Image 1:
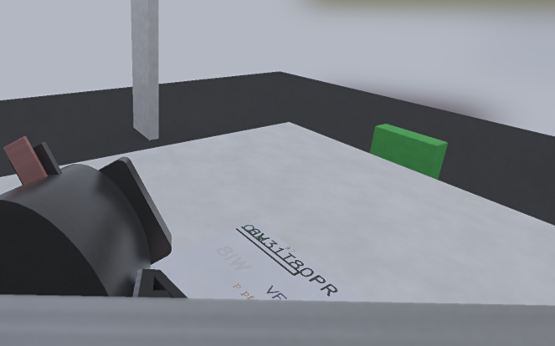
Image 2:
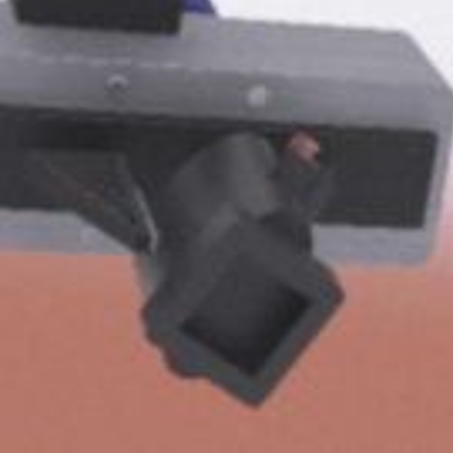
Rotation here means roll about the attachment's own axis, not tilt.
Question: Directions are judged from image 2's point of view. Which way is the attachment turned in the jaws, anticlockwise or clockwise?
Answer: clockwise
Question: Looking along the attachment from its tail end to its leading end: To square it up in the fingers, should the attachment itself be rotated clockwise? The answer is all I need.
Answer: yes
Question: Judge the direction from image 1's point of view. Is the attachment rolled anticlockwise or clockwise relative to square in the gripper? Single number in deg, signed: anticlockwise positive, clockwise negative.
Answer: 30
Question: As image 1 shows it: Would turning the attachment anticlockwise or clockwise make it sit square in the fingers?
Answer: clockwise
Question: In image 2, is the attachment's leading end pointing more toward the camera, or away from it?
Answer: toward
